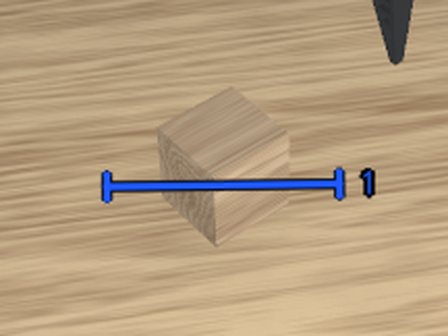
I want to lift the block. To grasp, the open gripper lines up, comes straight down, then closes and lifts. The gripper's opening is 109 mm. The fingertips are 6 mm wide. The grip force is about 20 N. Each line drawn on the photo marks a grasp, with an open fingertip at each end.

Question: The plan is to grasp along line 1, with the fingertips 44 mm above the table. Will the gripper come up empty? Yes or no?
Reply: Yes
